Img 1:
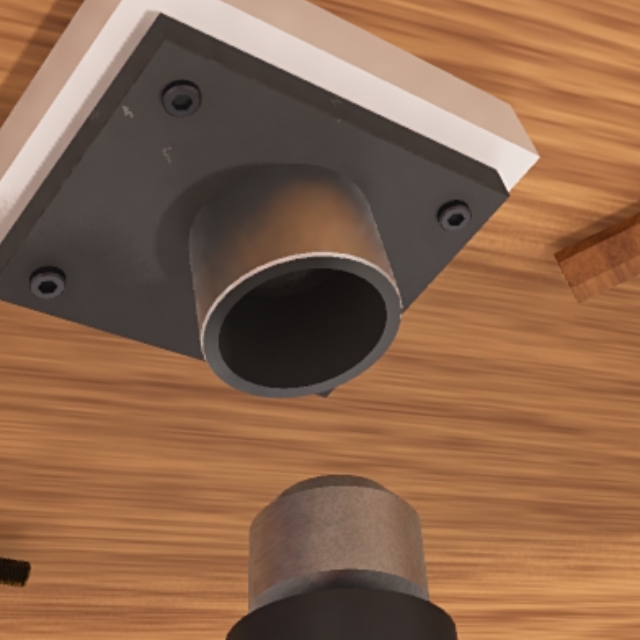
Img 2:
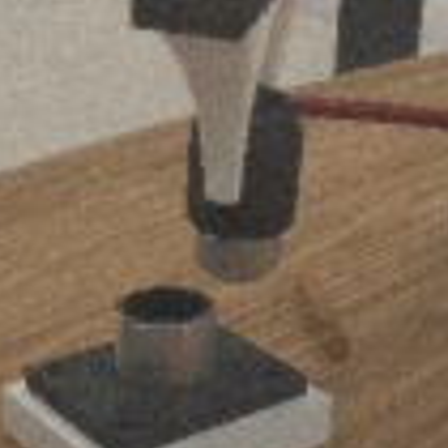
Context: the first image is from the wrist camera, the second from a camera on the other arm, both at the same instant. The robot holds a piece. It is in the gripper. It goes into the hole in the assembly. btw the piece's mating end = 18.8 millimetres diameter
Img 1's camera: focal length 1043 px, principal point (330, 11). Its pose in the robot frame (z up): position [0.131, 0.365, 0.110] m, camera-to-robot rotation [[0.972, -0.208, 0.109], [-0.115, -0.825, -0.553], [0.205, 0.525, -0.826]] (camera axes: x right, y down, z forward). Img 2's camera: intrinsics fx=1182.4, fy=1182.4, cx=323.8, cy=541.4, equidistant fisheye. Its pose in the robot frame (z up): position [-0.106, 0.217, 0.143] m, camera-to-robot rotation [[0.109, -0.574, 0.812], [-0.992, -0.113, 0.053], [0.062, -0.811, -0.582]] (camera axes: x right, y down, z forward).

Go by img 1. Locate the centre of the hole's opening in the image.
(303, 330)

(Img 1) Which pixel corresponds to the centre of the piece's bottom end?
(333, 505)

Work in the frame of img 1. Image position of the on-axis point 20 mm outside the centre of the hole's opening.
(342, 493)

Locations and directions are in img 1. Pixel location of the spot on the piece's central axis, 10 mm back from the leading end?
(338, 600)

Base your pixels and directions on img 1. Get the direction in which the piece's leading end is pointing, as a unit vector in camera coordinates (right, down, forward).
[-0.05, -0.60, 0.80]

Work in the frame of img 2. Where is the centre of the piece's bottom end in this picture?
(236, 267)

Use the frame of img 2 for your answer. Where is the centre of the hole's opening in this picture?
(164, 305)

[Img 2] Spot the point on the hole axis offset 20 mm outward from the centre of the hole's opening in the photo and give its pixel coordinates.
(165, 222)

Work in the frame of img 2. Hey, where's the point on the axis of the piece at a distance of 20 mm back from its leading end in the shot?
(242, 188)

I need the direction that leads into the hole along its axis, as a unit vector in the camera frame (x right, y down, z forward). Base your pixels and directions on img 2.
[-0.06, 0.81, 0.58]

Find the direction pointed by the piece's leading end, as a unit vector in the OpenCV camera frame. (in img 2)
[-0.11, 0.70, 0.71]

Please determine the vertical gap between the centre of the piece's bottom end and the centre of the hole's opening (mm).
11.1

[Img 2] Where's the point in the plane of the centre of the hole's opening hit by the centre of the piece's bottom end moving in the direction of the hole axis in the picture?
(234, 313)

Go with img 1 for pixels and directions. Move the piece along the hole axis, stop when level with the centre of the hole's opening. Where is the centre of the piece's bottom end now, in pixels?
(314, 421)

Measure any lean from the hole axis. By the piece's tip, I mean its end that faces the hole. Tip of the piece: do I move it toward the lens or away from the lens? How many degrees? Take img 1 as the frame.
Away from the lens, 4°

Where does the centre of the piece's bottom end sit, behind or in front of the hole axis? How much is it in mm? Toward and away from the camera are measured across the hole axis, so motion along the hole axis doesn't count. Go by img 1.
16.2 mm behind

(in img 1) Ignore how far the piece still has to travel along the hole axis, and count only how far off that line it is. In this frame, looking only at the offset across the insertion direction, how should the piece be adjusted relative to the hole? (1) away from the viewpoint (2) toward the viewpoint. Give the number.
2

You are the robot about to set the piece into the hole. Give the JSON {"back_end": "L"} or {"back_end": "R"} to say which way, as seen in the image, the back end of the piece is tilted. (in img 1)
{"back_end": "L"}

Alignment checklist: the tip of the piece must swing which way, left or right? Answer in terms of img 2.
right

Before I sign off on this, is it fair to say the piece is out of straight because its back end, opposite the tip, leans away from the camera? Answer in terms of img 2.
No

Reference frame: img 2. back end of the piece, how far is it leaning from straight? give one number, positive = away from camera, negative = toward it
-10°
